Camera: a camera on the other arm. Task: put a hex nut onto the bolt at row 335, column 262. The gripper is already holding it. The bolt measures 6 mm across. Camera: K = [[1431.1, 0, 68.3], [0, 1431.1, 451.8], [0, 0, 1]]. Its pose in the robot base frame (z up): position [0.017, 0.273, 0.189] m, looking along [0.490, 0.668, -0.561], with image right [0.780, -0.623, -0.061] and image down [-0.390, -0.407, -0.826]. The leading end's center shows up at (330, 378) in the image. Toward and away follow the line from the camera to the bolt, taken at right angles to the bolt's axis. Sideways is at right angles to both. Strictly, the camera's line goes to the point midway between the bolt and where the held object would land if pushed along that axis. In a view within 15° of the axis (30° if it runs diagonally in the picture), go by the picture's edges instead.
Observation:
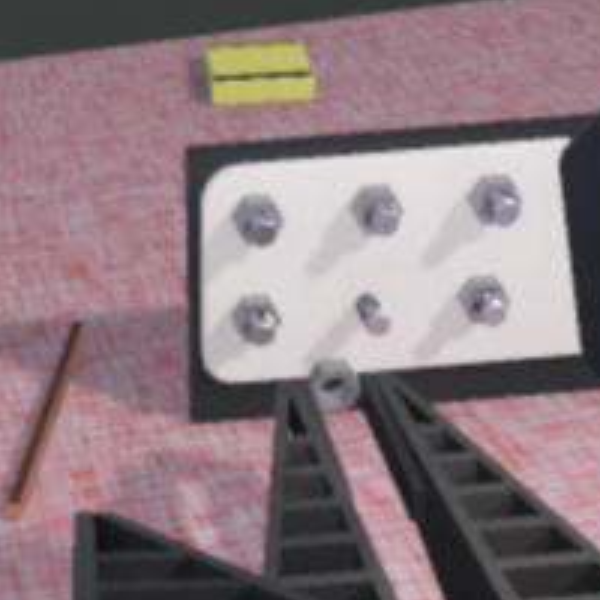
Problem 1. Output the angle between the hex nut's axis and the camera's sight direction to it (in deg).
34°
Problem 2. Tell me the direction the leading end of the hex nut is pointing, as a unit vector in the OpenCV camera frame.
[-0.06, -0.56, 0.83]
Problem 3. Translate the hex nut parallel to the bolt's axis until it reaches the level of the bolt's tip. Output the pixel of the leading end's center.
(306, 319)
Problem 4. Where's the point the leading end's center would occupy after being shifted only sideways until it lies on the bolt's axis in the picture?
(283, 394)
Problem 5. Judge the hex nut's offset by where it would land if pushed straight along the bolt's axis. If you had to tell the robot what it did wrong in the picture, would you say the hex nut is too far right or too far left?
I'd say it's too far right.
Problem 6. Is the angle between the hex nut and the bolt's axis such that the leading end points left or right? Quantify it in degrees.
Unclear from this view: somewhere between 25° left and 4° right. A closer look or another angle would help.
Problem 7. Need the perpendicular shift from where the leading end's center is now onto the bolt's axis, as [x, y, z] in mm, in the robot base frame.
[-7.8, 5.5, -3.1]
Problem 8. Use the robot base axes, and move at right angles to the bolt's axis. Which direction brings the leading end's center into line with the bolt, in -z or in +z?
-z
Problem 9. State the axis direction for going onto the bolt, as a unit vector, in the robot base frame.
[0.57, 0.82, 0.00]
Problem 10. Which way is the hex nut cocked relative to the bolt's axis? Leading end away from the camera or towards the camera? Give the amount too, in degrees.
Unclear from this view: probably between 12° towards and 17° away. A closer look or another angle would help.
